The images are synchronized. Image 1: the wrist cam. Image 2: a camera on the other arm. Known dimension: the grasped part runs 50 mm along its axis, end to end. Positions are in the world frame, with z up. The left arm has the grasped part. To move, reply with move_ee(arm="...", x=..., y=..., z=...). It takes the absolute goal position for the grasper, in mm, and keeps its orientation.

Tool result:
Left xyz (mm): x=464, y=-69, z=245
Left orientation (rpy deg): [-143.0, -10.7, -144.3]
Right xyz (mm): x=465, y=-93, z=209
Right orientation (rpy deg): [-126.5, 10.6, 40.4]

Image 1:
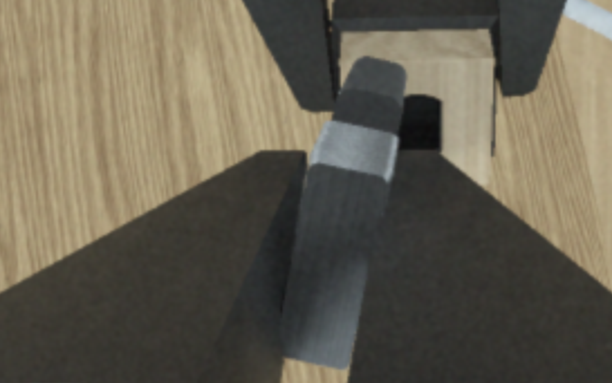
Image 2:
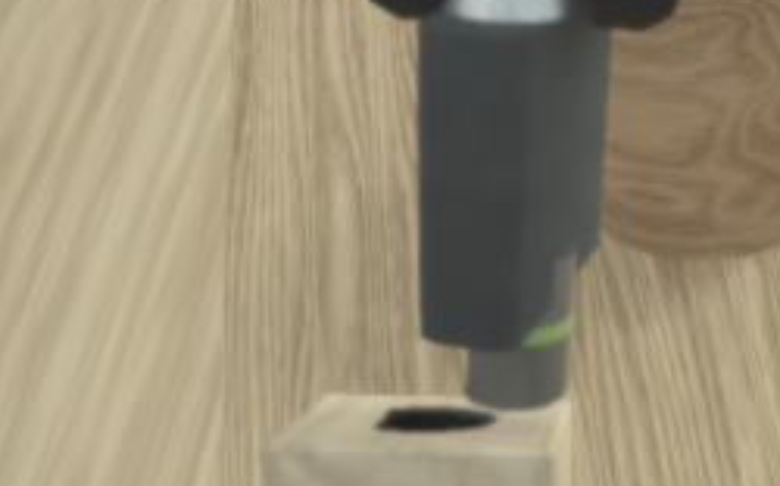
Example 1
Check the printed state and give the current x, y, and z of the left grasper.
x=464, y=-69, z=245
